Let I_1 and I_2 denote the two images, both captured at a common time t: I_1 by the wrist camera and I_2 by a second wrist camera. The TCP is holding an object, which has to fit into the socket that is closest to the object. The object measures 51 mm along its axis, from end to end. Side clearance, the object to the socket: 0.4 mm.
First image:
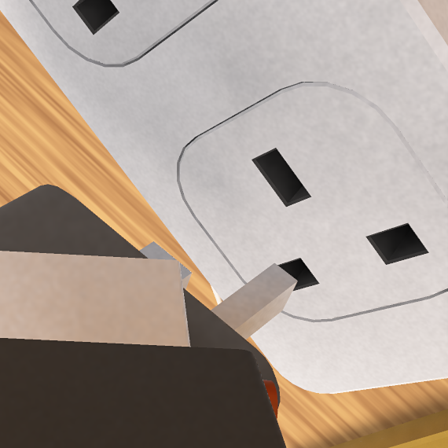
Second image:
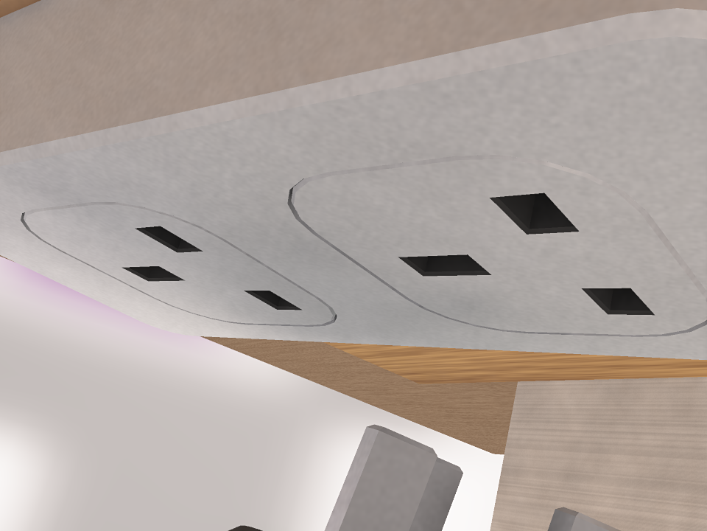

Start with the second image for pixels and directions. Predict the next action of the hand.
Swing the object's back end 9° right and 6° towards the camera, pivoting on its tip. Roll it 33° clockwise, as seen from its back end. Move the object 5.0 mm towards the camera. Then guide it straight in.
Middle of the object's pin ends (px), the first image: (208, 294)
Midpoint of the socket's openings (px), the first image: (308, 215)
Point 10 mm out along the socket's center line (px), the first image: (277, 252)
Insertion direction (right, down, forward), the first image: [0.61, -0.61, 0.50]
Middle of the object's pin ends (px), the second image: (462, 466)
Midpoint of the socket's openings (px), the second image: (500, 264)
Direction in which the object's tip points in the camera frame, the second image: [0.38, -0.90, 0.20]
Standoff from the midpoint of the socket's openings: 22.1 mm
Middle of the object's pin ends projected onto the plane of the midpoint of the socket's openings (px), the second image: (500, 280)
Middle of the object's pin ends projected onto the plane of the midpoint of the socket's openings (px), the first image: (280, 211)
